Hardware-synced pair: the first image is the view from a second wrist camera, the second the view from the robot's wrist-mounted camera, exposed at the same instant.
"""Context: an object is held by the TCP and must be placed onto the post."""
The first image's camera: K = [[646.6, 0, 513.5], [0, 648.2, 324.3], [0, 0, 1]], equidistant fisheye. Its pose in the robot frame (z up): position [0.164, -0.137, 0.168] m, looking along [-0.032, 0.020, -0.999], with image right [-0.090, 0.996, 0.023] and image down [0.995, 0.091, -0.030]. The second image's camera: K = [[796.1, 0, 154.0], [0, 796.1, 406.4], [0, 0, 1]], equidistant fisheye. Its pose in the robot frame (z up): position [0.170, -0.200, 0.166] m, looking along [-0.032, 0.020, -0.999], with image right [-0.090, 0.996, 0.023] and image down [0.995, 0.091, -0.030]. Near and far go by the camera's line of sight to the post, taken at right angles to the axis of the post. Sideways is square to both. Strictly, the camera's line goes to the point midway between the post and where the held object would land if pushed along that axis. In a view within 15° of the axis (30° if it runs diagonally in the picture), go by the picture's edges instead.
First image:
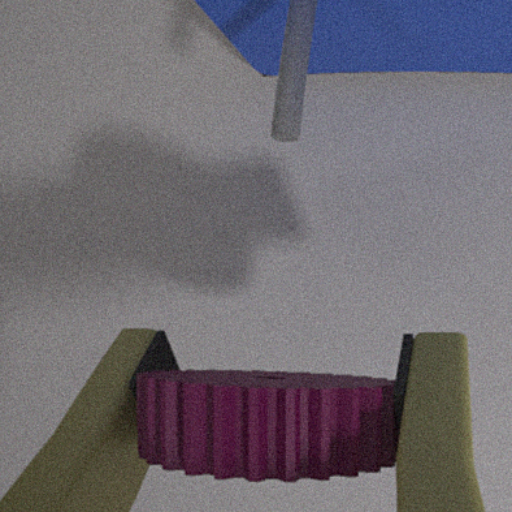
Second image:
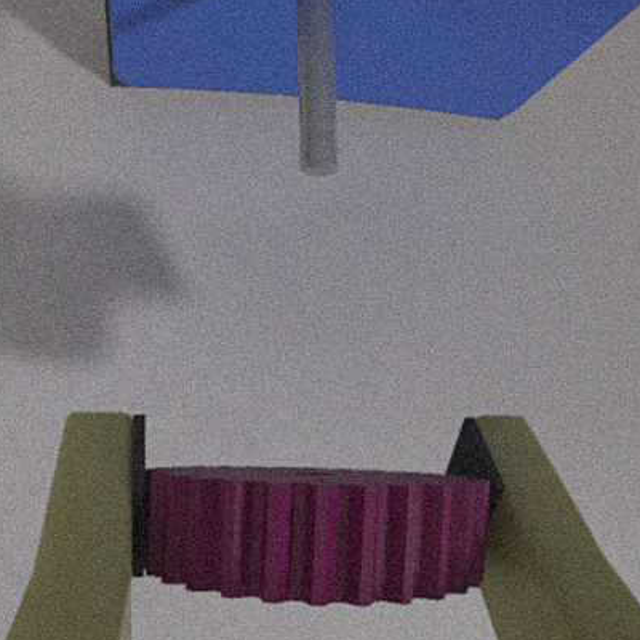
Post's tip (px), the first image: [284, 138]
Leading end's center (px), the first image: [270, 377]
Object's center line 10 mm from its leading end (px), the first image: [269, 436]
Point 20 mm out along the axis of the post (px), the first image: [274, 251]
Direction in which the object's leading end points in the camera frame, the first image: [0.03, -1.00, 0.03]
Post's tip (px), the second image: [319, 171]
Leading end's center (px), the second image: [316, 474]
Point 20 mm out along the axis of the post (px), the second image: [319, 313]
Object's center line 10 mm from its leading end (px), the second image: [313, 548]
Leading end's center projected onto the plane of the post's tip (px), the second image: [319, 171]
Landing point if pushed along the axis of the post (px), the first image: [285, 138]
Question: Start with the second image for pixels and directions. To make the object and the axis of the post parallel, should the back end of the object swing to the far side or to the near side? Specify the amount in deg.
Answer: 0 deg
